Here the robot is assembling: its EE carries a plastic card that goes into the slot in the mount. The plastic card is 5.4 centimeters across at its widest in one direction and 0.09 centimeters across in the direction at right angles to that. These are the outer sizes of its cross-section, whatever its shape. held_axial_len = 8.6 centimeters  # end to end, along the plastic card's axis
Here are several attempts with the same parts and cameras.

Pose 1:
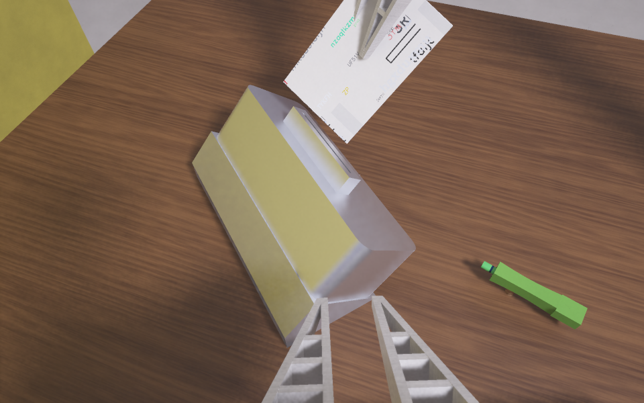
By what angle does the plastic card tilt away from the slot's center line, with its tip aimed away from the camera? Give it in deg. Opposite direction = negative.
3.1
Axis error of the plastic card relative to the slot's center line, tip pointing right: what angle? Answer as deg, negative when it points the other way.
-3.4
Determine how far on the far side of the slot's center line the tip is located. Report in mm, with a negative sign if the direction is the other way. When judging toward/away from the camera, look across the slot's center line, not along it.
18.7
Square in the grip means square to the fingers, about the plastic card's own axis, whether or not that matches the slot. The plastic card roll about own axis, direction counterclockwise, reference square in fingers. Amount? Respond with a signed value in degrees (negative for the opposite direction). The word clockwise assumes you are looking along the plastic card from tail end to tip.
29.6
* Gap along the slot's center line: 4.3 mm

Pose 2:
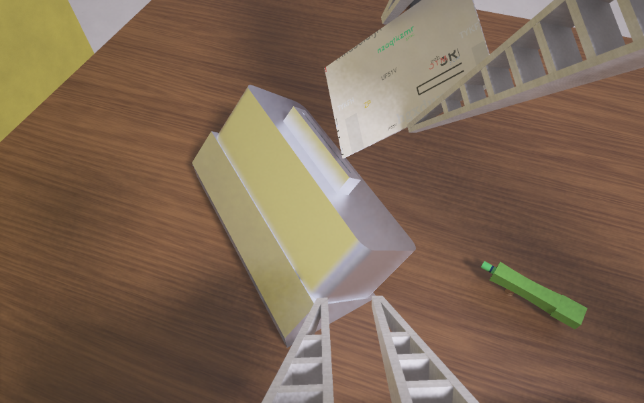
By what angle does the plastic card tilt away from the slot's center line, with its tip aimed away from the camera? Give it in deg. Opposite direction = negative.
22.0
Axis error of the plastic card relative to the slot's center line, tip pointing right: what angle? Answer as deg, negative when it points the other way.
-18.9
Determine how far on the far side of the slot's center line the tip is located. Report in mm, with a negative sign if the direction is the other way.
-6.4
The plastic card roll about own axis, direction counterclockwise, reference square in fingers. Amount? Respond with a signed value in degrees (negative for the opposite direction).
0.0
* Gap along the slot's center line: 17.9 mm

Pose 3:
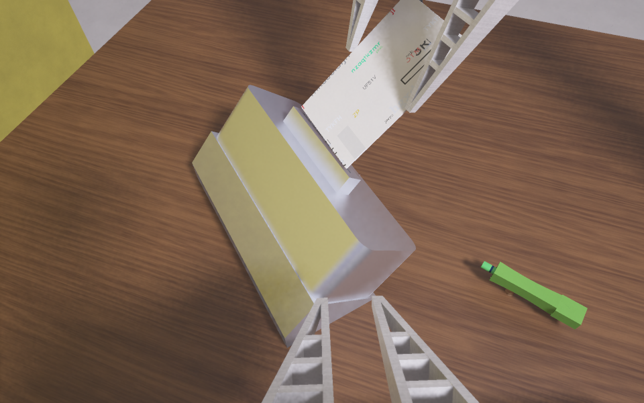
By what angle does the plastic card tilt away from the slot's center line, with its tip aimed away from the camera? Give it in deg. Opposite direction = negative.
-6.4
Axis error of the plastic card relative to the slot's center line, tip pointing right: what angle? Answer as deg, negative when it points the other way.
-7.2
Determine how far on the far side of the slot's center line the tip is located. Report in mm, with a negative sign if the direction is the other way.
-3.8
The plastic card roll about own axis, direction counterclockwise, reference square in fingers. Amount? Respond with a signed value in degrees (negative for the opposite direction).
0.1
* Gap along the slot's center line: 2.4 mm

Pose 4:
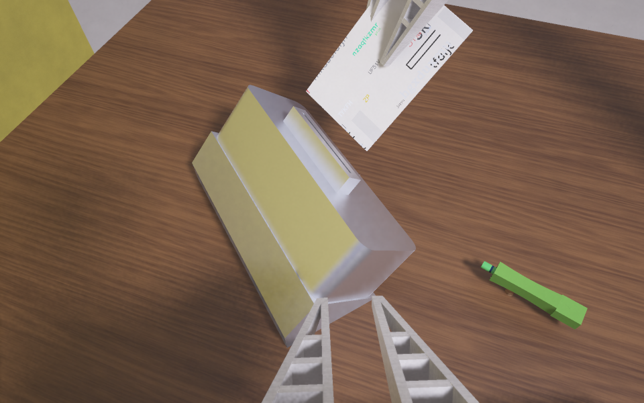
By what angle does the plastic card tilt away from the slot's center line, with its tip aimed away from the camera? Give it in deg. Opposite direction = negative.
0.8
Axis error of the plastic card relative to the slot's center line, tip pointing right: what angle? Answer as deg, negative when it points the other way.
-1.8
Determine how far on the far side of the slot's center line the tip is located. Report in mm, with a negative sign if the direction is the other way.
21.0
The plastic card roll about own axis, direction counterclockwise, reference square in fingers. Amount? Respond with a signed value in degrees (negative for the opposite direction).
21.6
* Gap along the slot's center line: 7.5 mm

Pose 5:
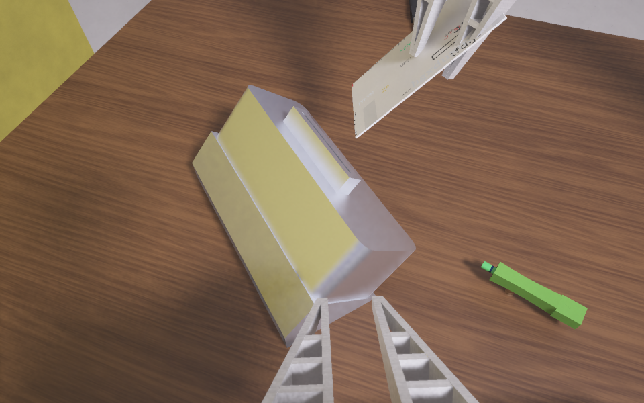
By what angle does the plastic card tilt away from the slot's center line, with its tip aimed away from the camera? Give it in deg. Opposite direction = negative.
7.5
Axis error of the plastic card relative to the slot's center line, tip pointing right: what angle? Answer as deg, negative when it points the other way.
-11.8
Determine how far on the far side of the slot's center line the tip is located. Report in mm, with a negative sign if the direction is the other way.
2.5
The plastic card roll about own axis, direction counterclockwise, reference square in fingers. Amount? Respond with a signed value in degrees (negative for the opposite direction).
-29.0
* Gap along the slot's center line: 23.6 mm

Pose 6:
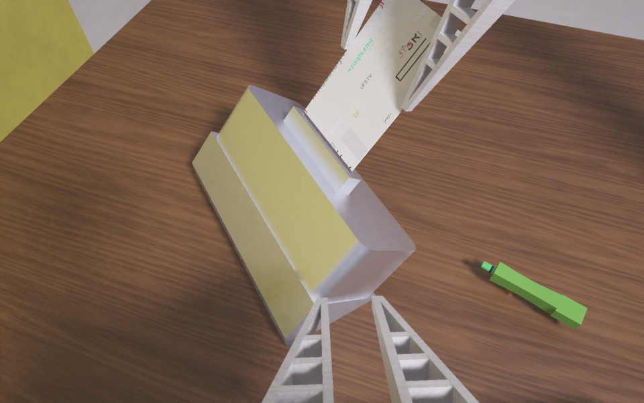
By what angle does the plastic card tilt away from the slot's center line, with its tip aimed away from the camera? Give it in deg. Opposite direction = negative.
0.0
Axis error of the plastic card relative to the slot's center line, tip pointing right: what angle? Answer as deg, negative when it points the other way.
0.0
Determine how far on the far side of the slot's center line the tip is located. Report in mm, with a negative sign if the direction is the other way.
0.0
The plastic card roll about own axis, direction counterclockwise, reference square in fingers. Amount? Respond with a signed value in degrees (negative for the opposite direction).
0.0
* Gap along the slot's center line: 1.3 mm

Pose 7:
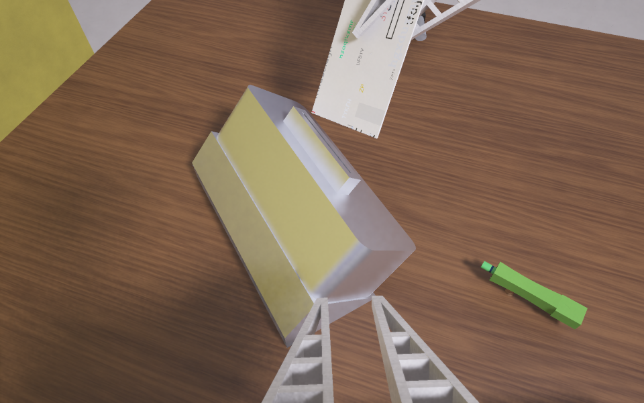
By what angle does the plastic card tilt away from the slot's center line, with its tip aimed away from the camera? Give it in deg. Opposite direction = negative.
-10.7
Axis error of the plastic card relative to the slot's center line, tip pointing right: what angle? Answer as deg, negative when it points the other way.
20.0
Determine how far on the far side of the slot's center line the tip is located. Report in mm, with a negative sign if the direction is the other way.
7.5
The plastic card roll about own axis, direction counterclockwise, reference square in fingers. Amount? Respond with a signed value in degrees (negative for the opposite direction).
-30.3
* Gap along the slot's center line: 11.5 mm

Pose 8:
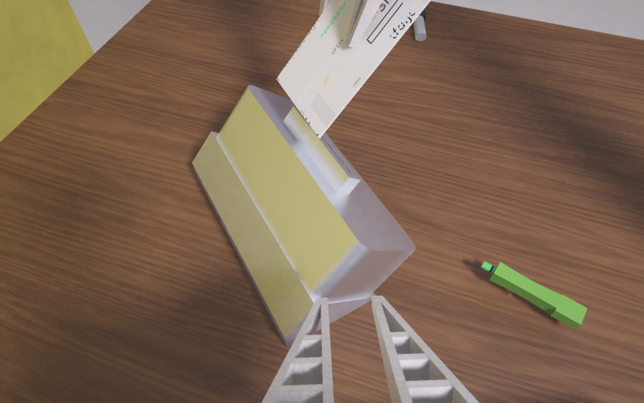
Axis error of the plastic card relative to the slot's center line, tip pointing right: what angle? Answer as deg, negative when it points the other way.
-1.9
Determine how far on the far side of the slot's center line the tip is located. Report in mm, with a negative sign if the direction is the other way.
-5.2
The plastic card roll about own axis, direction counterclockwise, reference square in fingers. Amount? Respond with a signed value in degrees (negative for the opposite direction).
7.5
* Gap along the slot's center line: 7.4 mm
